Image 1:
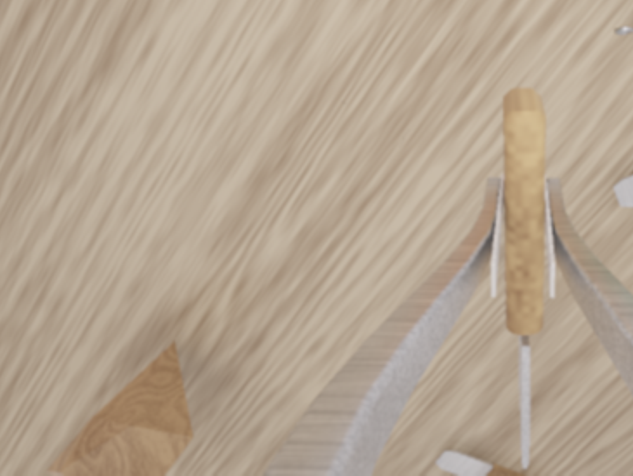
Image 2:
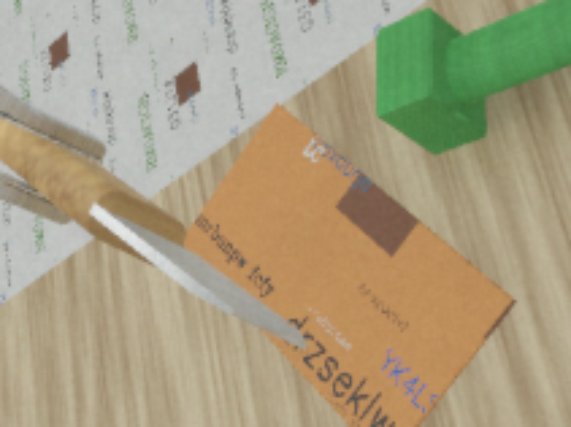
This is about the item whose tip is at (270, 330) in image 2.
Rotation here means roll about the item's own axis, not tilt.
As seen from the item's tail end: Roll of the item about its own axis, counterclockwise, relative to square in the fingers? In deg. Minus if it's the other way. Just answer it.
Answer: 3

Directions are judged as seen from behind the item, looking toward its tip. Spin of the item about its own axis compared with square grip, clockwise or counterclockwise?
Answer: Counterclockwise
